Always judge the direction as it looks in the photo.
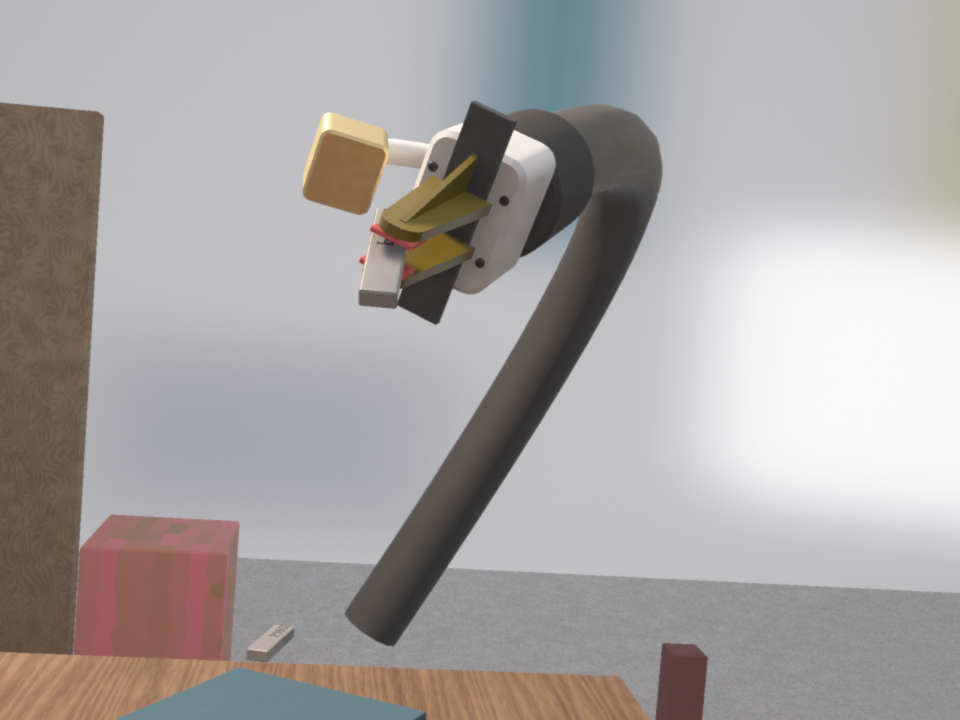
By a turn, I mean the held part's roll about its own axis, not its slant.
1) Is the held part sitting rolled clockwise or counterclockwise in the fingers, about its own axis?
Counterclockwise

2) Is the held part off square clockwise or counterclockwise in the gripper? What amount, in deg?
16 deg counterclockwise

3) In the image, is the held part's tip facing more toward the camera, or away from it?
Toward
